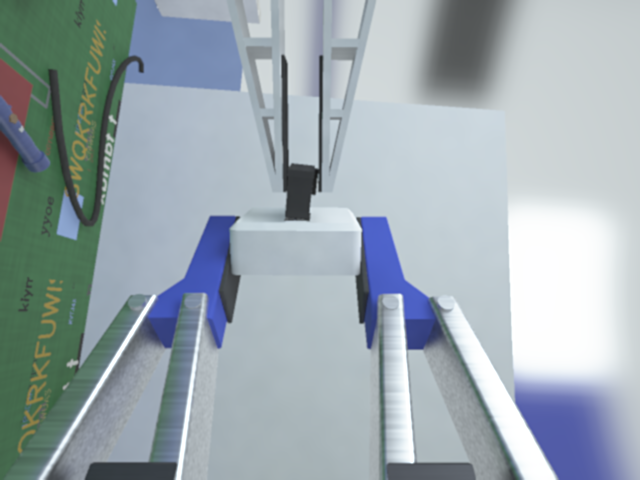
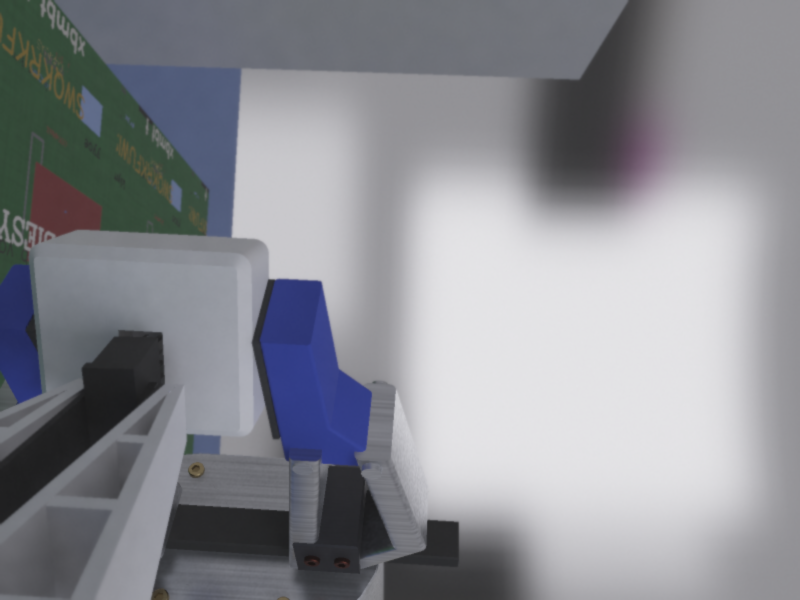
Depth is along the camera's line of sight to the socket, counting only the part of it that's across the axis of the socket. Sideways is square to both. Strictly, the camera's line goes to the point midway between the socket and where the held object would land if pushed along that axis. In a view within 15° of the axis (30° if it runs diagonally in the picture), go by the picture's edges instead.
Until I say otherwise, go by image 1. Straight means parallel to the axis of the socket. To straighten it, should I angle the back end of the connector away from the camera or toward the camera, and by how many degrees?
Away from the camera, 4 degrees
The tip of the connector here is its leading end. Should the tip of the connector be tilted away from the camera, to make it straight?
No
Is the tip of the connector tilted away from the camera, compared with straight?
Yes
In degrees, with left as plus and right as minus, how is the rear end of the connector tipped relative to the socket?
-5°
